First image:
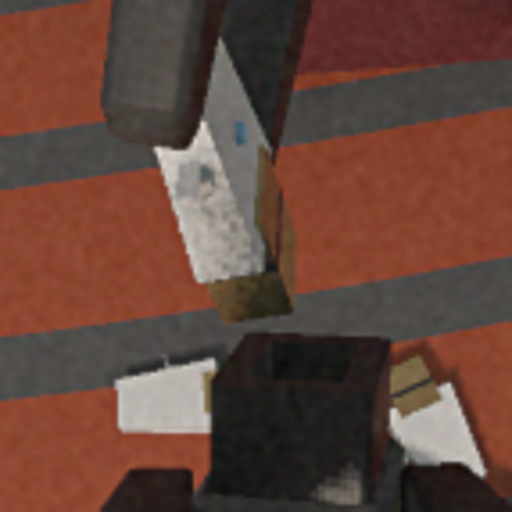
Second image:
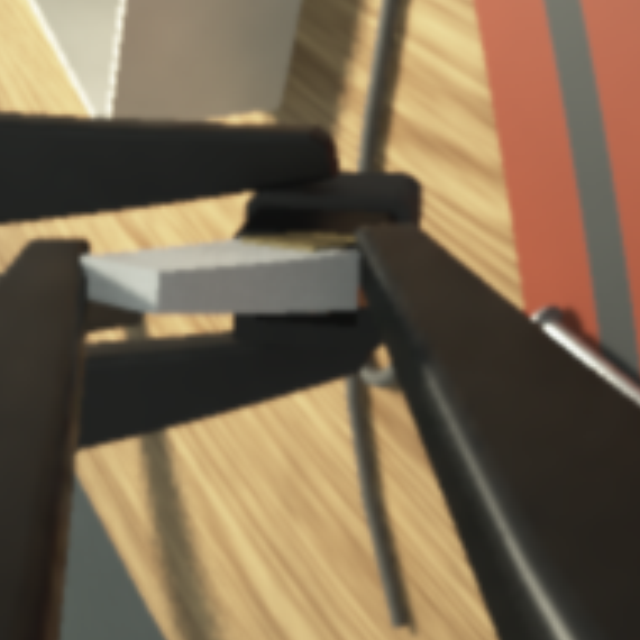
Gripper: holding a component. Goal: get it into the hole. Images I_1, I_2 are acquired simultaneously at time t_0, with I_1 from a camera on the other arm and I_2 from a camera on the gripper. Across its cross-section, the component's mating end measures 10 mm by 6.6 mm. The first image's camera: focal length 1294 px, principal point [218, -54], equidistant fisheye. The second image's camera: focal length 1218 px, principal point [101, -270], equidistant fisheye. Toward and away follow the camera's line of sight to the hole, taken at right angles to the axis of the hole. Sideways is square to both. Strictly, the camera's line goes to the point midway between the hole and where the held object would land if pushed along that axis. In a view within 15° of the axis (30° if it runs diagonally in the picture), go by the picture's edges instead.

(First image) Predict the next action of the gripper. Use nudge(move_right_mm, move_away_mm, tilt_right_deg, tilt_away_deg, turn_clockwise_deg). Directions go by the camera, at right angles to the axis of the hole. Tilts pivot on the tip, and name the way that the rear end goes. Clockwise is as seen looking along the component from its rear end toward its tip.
nudge(4.0, -6.8, 15, 31, 4)

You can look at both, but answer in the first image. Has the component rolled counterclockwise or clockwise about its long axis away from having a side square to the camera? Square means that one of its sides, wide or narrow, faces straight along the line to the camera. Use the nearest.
Clockwise

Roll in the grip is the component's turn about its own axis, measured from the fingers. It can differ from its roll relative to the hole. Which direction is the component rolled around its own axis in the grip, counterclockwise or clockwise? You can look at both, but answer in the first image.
Clockwise
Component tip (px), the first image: [261, 281]
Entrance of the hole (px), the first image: [306, 360]
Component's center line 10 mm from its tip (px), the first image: [231, 202]
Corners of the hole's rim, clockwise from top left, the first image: [272, 340], [358, 345], [343, 382], [248, 376]
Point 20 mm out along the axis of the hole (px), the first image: [309, 134]
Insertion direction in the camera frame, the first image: [-0.01, 1.00, -0.03]
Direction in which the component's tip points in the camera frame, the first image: [0.28, 0.84, 0.47]
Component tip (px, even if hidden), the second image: [354, 266]
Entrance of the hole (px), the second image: [307, 291]
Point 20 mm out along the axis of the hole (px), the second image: [265, 358]
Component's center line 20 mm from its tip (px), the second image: [212, 279]
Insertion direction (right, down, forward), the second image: [0.35, 0.11, 0.93]
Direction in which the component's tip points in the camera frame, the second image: [0.80, 0.23, 0.56]
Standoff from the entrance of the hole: 6 mm
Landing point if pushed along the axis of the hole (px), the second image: [363, 251]
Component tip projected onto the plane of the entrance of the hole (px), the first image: [261, 339]
